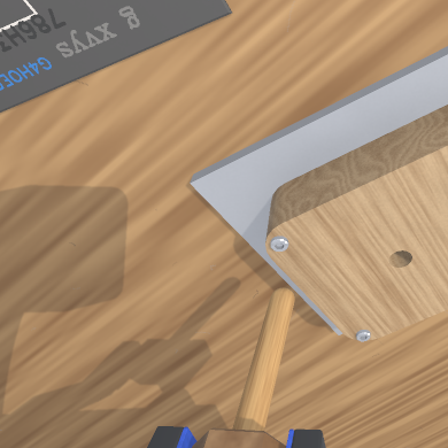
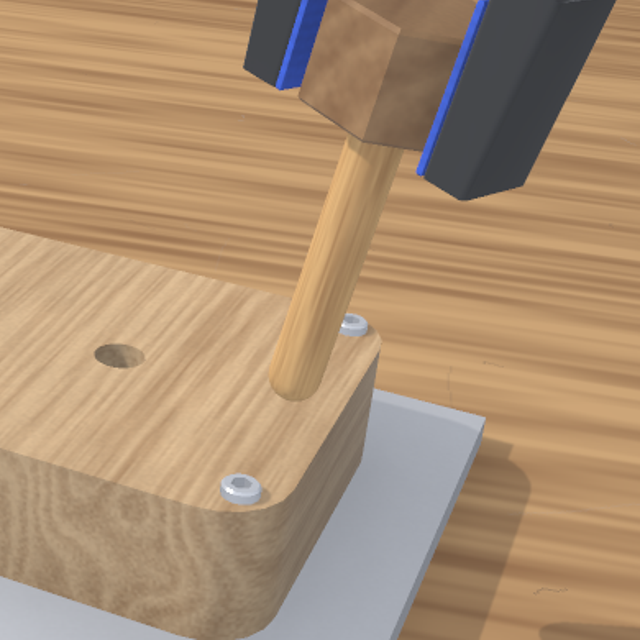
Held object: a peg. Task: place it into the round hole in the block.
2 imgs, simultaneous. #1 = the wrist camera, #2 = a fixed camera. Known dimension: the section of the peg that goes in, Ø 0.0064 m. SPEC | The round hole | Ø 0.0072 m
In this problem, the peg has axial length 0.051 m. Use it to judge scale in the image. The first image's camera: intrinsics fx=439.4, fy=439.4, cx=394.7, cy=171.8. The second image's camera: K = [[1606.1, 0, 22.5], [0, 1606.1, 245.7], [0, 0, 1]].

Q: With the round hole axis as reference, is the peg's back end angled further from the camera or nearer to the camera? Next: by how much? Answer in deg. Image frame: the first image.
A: further, 3 degrees

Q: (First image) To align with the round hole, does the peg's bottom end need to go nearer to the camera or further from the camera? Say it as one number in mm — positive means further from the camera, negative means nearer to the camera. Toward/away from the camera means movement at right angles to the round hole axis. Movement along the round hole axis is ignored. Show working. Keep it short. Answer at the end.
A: The first image: tip at [285, 290], round hole at [400, 259]
The second image: tip at [287, 395], round hole at [119, 355]
Let g be the gap along the axis, d the offset away from the first image's camera, and s the offset to the right in the first image
s ≈ -33.3 mm
In the first image it looks 1.4 mm out along the axis: 0.73 g + 0.68 d + 0.12 s = 1.4
In the second image it looks 20.7 mm across the axis (right is positive): 0.71 d - 0.7 s = 20.7
Solving: g = 10.8 mm, d = -3.7 mm
Answer: 3.7

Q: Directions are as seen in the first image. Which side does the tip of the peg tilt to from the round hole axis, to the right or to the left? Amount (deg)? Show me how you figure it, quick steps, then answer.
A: Tip at [285, 290]
30 mm back along its center line: [255, 404]
If it were straight, that would be at [276, 399]
The difference has a component of 23.5 px to the left
At about 4.82 px/mm, that's 23.5 / 4.82 = 4.9 mm
Its back end leans asin(4.9 / 30) = 9° that way, so its tip points to the right
Answer: right, 9 degrees

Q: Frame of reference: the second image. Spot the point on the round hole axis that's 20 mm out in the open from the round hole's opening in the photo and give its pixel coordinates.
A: [131, 224]

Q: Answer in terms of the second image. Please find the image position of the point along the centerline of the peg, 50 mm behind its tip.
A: [419, 16]

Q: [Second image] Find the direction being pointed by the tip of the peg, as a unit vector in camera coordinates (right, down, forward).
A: [-0.20, 0.85, 0.48]

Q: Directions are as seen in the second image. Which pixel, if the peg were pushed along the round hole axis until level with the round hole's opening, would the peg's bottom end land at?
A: [277, 470]

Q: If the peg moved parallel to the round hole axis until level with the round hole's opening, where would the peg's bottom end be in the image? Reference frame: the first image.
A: [287, 261]

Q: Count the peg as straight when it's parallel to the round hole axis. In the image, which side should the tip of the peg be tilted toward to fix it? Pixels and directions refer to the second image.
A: Right

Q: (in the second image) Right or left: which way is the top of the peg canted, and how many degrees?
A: Right, 9 degrees
